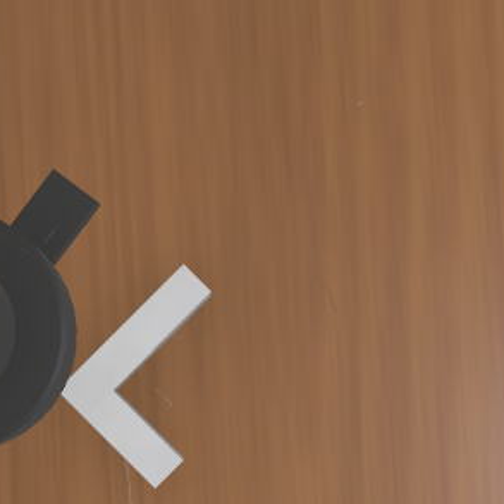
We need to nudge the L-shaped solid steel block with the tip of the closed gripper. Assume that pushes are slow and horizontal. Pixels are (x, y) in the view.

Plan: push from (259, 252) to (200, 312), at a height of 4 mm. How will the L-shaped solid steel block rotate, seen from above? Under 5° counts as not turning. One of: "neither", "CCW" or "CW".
neither
